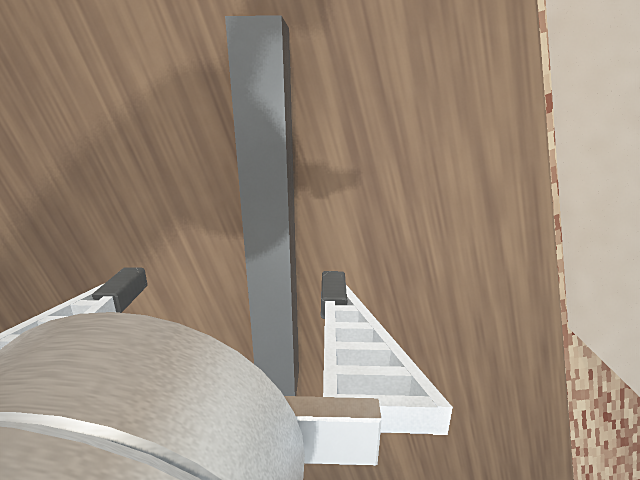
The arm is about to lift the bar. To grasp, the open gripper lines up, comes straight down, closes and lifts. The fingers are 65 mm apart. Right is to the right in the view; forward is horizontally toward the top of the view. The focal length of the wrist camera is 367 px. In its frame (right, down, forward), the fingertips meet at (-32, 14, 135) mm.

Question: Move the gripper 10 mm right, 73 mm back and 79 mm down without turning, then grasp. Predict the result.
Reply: It's held firmly, and lifts cleanly.

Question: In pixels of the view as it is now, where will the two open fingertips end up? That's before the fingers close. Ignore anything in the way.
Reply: (238, 322) and (339, 324)

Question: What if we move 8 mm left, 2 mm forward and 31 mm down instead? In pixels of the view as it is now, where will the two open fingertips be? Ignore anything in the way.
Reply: (160, 240) and (305, 243)

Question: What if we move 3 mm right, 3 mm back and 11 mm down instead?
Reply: (167, 270) and (329, 273)

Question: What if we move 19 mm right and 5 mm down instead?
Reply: (202, 272) and (373, 275)

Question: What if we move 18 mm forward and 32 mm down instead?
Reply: (174, 207) and (323, 209)
